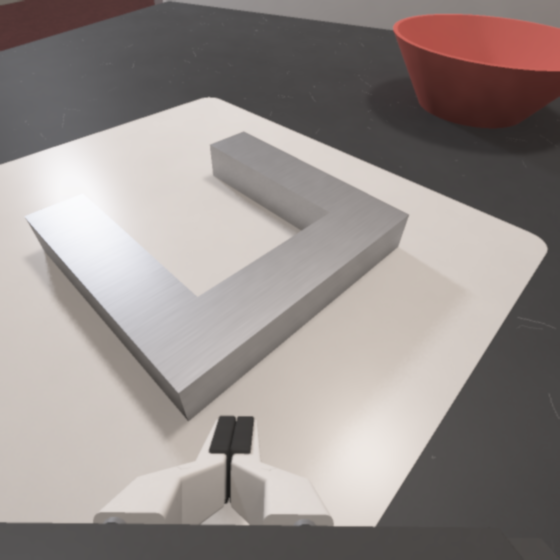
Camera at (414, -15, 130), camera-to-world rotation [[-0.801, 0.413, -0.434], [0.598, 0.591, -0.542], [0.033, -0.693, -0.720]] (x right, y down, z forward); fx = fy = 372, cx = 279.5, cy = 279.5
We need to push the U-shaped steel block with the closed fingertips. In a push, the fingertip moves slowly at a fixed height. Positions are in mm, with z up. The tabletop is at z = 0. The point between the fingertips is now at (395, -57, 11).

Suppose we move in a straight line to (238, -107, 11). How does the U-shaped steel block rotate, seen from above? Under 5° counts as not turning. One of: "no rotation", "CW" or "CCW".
no rotation

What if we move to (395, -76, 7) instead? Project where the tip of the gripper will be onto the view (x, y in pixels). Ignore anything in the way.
(208, 399)
